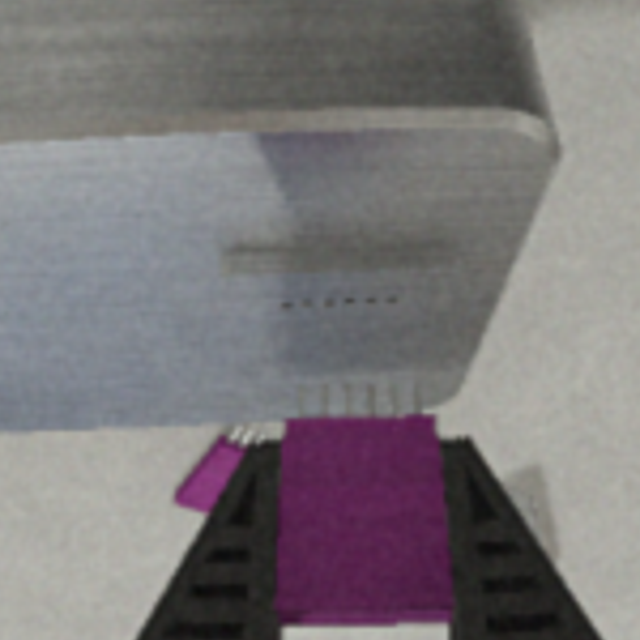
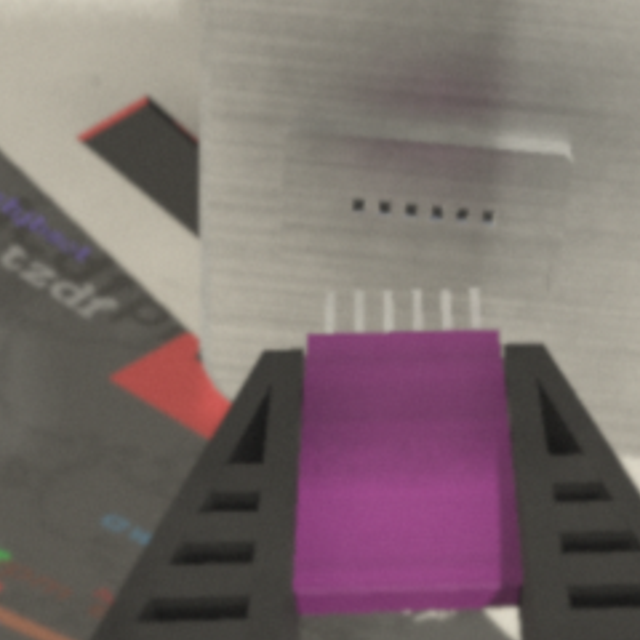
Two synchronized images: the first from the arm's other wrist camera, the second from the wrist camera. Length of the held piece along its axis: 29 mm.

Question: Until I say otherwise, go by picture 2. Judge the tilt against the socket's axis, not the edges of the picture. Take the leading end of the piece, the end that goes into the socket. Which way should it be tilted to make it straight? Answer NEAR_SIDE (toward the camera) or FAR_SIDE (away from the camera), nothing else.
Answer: FAR_SIDE

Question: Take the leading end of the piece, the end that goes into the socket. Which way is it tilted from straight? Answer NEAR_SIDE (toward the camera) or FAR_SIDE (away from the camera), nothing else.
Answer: NEAR_SIDE

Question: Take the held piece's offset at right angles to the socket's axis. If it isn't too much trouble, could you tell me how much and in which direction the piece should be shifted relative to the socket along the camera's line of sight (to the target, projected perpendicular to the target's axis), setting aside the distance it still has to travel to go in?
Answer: 2.2 mm toward the camera

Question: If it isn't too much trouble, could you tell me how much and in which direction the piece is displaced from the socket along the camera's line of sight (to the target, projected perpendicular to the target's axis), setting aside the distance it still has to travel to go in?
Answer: 2.2 mm away from the camera

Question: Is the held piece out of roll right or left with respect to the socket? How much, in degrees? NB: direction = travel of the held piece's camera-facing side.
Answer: 4° left

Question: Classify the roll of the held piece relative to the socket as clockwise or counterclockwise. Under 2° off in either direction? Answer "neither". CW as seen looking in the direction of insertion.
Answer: counterclockwise
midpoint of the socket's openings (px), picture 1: (339, 303)
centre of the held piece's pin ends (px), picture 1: (359, 386)
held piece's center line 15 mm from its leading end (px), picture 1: (361, 496)
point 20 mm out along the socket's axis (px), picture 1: (355, 462)
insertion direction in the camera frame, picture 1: [-0.11, -0.87, 0.48]
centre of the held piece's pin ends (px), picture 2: (402, 292)
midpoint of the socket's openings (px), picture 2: (423, 211)
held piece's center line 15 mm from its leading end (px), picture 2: (405, 434)
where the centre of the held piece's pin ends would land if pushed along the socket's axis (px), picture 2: (410, 230)
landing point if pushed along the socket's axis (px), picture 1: (349, 293)
